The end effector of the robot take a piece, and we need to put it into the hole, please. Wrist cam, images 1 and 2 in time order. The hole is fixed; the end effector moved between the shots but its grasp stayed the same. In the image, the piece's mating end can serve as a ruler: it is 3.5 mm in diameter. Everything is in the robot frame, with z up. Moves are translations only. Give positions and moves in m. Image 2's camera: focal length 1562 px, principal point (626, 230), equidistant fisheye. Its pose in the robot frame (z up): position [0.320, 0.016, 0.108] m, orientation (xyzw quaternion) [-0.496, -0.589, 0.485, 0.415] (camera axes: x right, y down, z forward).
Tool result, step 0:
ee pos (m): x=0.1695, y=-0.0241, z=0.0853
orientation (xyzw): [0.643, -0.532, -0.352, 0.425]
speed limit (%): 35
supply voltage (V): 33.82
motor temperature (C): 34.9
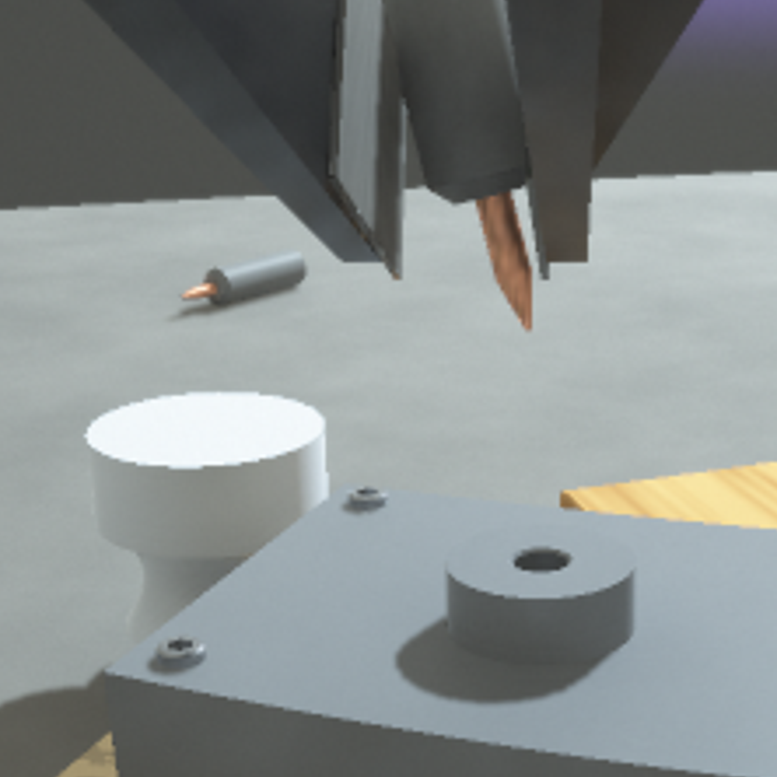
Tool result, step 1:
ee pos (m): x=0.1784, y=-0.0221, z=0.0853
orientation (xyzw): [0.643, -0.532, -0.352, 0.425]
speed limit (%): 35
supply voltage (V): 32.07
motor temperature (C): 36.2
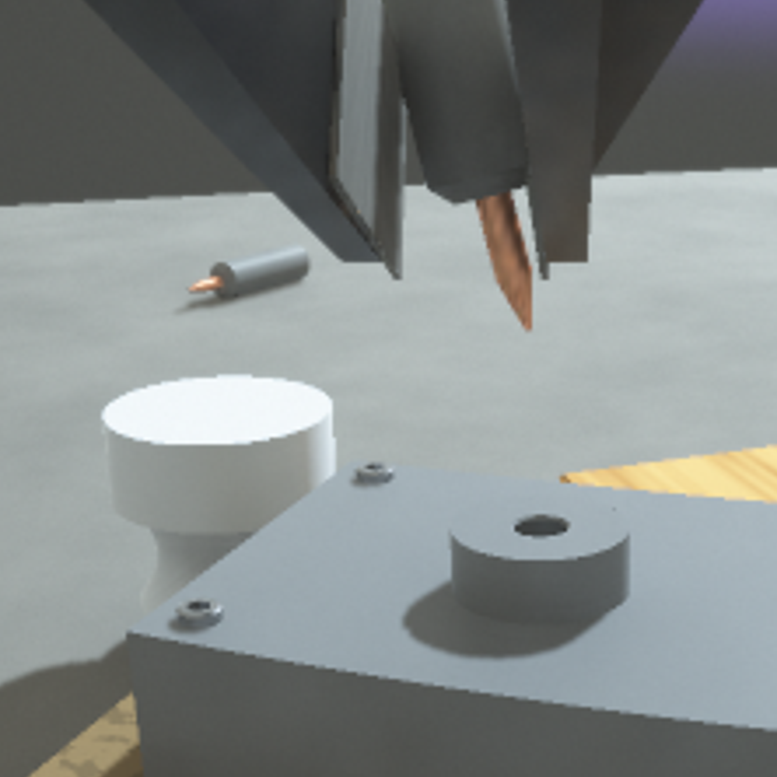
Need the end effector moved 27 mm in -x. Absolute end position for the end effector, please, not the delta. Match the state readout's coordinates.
x=0.1514, y=-0.0221, z=0.0853

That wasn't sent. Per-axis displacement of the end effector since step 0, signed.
x=0.0089, y=0.0020, z=0.0000
